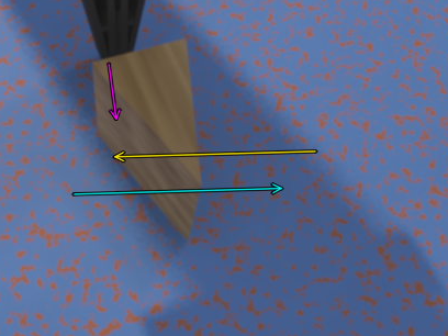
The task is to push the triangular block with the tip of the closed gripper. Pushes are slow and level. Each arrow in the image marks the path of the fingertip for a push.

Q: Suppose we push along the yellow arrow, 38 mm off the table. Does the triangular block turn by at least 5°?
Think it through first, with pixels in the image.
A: The push goes from (315, 151) to (115, 156).
In the image, it goes mostly left.
The center of mass is at (155, 128). Projected to the push's height, it's at (157, 101).
The push's line passes below the center of mass.
Pushing left, below the center of mass, turns it clockwise.
Answer: Yes.
